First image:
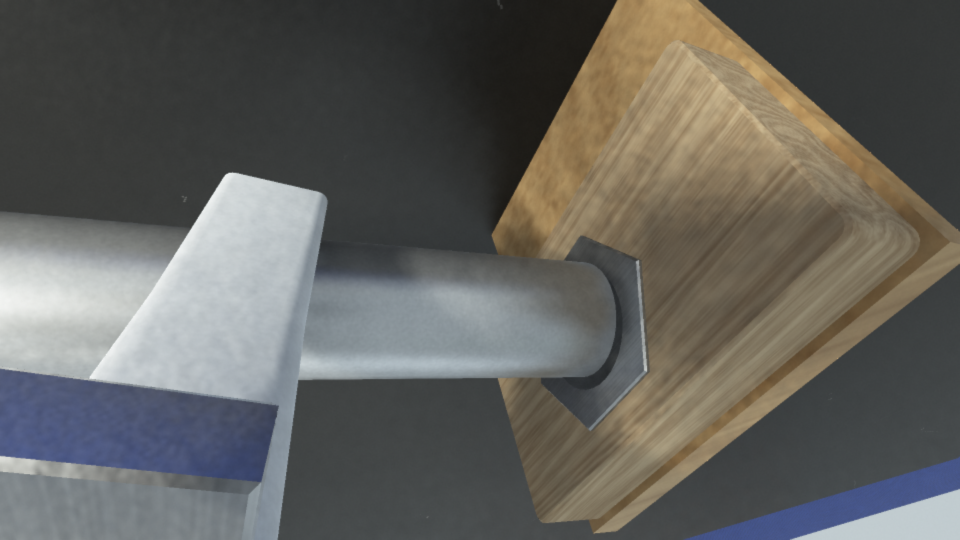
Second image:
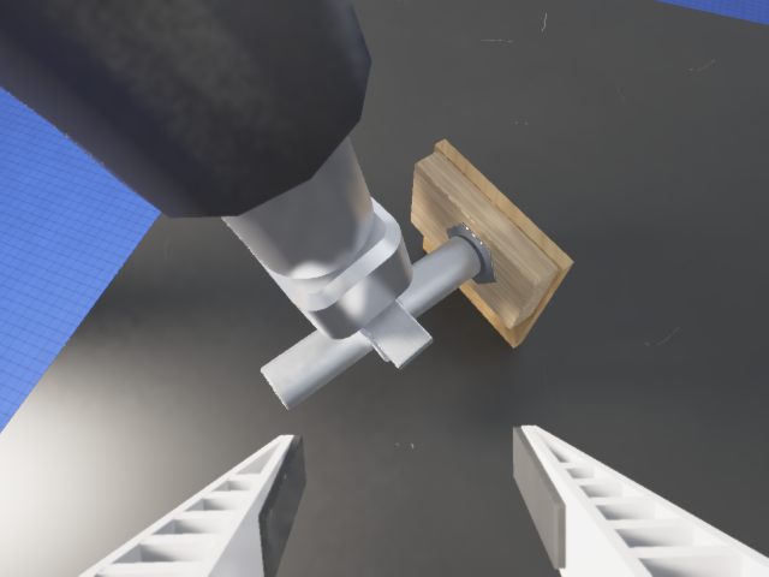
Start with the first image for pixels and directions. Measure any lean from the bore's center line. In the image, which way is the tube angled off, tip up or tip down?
Tip up
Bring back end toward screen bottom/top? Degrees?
Toward screen top, 3°
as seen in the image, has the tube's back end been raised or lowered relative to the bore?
it's been lowered.
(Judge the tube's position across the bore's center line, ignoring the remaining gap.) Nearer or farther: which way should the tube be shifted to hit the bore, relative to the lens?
Farther
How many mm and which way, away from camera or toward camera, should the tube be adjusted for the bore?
1 mm away from the camera.
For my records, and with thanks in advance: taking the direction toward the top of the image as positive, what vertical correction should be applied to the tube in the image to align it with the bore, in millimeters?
-2 mm
